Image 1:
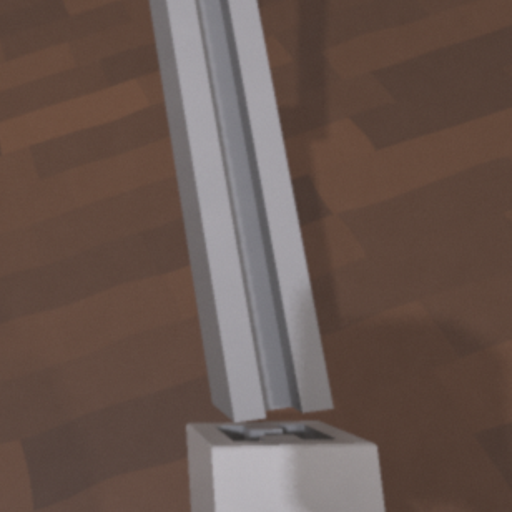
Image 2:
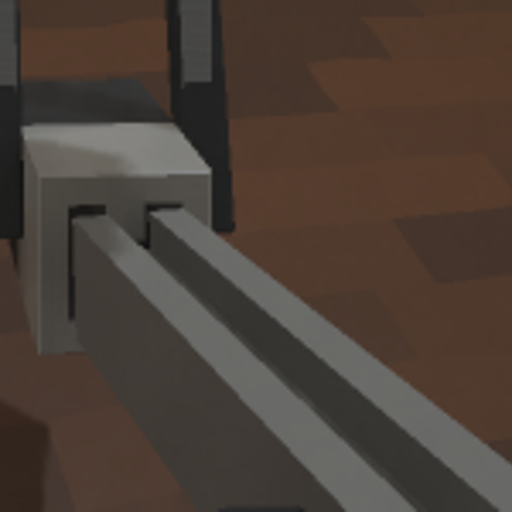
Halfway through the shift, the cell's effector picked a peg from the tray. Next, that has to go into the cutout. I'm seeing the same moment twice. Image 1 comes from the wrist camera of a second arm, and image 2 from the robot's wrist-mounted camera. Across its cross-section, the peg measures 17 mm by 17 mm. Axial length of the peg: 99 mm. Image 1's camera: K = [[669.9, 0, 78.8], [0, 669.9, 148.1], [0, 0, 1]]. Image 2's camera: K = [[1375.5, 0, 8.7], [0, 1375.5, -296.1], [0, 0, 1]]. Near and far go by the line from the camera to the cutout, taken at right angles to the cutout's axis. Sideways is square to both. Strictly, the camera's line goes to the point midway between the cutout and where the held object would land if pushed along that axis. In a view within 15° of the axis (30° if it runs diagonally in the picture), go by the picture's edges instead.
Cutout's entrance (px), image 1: [271, 432]
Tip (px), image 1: [269, 405]
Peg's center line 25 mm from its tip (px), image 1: [245, 266]
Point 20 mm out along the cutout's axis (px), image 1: [261, 316]
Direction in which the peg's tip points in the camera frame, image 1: [0.13, 0.97, -0.18]
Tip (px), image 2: [130, 273]
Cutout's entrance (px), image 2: [125, 262]
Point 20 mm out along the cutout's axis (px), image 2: [150, 316]
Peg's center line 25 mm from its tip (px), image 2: [185, 330]
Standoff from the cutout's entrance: 4.4 mm
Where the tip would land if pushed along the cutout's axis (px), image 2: [125, 262]
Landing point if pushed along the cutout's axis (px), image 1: [271, 432]
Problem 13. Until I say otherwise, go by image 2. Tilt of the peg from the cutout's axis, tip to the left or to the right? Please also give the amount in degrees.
7° left
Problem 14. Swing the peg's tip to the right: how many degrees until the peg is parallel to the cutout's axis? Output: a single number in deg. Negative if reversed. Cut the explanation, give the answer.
7
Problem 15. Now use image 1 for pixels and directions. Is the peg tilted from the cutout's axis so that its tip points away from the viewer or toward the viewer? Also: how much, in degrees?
5° away
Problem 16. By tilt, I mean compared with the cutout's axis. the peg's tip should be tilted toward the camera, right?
yes
